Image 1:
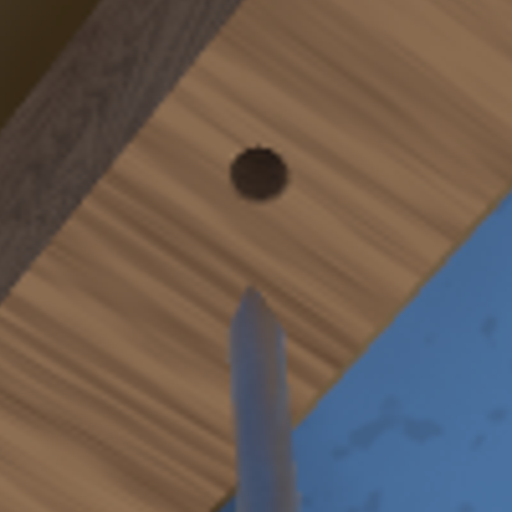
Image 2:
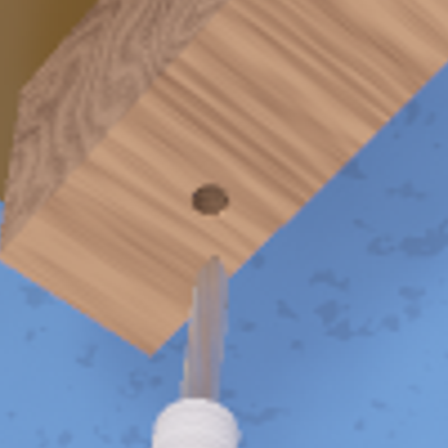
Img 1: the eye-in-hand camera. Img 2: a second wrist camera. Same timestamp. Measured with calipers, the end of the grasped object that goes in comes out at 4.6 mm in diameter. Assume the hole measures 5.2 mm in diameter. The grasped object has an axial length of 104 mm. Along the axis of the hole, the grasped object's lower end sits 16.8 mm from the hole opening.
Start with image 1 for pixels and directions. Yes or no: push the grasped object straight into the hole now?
No. Swing the grasped object's back end 5° to the left and 4° toward the viewer, pivoting on its tip. Move the grasped object 1.8 mm toward the viewer. Then guide it straight in.
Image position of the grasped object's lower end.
[251, 286]
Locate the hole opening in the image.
[258, 175]
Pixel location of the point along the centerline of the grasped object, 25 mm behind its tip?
[266, 472]
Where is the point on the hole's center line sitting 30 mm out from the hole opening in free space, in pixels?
[247, 350]
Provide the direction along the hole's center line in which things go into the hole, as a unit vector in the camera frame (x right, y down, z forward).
[-0.05, -0.61, 0.79]
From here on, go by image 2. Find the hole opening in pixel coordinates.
[210, 201]
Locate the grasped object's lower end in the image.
[214, 256]
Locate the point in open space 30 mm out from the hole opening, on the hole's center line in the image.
[215, 324]
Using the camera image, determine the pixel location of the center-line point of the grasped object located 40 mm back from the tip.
[197, 425]
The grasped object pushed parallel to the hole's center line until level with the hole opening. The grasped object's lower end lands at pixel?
[211, 191]
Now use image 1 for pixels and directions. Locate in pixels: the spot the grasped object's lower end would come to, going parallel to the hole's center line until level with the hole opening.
[257, 192]
